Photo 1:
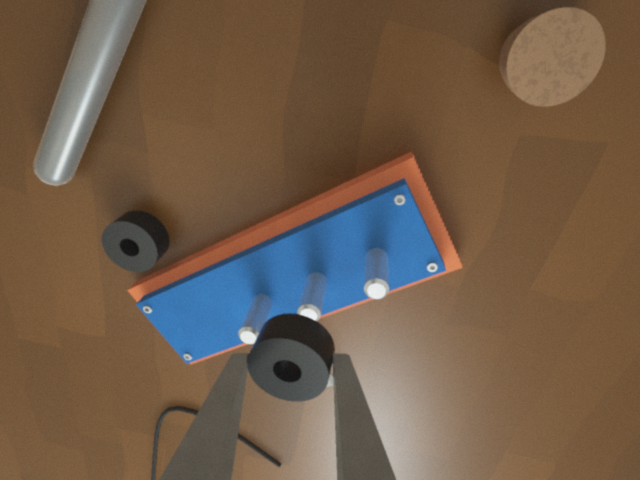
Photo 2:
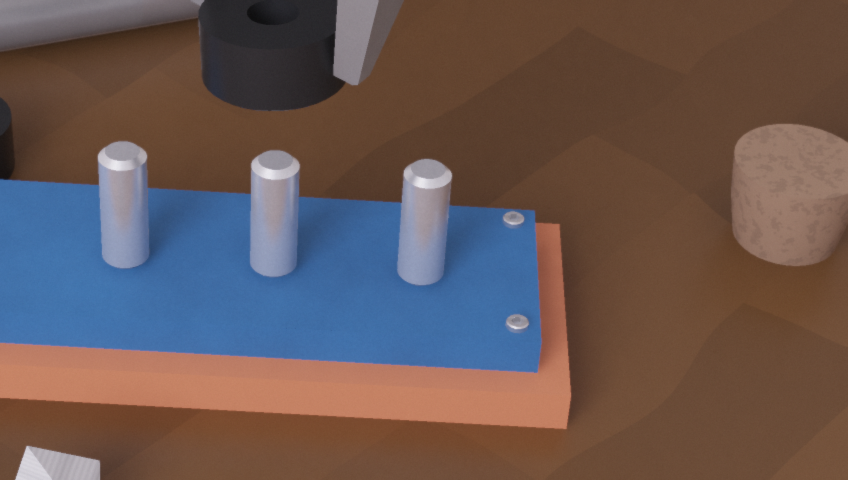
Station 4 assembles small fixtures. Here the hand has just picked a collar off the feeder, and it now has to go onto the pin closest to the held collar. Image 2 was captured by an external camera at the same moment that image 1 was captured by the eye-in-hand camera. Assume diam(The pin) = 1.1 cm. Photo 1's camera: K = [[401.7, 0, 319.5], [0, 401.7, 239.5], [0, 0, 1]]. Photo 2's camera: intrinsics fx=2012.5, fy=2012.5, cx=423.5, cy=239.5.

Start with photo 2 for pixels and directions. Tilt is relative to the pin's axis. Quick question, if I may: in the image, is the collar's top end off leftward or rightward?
It is off 3° leftward.
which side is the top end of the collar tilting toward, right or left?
left
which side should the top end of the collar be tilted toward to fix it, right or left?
right
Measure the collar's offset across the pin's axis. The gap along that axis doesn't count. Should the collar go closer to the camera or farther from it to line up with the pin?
Closer
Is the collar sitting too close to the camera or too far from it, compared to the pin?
Too far
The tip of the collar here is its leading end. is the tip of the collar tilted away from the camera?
no
